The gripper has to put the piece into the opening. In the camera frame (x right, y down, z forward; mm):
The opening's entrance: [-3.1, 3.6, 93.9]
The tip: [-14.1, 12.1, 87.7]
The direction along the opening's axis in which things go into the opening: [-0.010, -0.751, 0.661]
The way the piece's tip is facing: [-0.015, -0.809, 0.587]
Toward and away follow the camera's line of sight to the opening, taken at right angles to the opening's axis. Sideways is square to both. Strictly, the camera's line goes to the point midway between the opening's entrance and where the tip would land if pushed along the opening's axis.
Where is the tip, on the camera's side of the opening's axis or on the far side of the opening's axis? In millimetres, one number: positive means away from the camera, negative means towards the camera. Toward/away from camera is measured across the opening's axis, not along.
+2.2

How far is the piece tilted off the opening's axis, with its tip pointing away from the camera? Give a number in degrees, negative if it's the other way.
-5

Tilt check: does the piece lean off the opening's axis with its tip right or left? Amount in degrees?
left, 1°

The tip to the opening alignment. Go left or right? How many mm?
right, 10.9 mm
